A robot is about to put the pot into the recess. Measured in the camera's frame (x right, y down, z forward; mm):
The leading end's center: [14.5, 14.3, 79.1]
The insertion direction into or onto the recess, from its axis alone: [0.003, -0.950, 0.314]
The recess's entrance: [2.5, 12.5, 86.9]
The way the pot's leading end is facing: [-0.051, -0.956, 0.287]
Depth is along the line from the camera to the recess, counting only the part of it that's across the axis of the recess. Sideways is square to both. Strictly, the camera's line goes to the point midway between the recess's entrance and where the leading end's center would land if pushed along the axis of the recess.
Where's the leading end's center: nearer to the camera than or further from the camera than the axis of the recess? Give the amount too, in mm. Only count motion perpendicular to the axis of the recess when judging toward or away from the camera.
nearer, 5.5 mm
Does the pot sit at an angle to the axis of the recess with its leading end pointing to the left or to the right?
left
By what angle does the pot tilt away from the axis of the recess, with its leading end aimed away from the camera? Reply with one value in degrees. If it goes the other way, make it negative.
-1.9
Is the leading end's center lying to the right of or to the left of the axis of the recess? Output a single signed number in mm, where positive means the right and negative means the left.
12.7
